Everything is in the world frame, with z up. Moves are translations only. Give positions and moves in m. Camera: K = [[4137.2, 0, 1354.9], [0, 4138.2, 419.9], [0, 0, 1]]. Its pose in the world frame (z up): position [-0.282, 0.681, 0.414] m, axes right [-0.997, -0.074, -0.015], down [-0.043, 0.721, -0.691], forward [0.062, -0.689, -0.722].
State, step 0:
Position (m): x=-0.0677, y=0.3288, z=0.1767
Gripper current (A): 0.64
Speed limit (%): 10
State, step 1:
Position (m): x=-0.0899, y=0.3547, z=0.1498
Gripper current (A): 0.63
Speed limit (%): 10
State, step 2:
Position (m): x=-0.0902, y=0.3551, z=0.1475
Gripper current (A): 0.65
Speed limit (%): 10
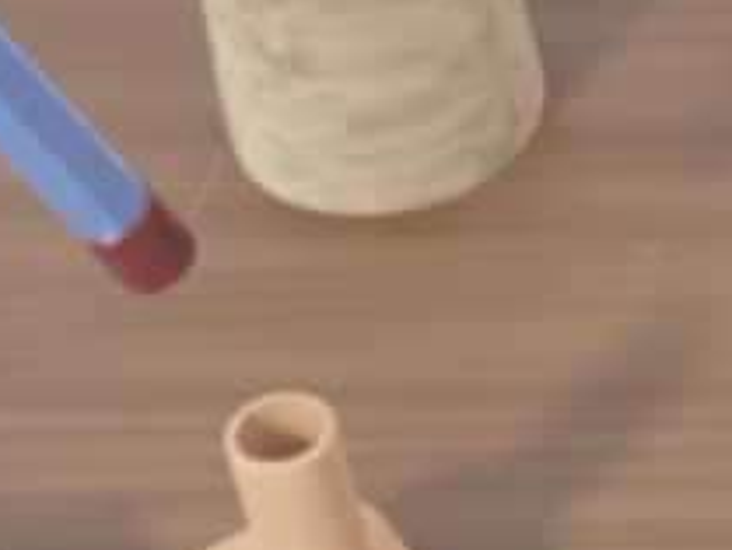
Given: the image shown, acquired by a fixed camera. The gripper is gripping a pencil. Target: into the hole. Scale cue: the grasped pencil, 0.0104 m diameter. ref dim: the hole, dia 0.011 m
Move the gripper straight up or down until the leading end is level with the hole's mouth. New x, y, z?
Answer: x=-0.0902, y=0.3551, z=0.1304
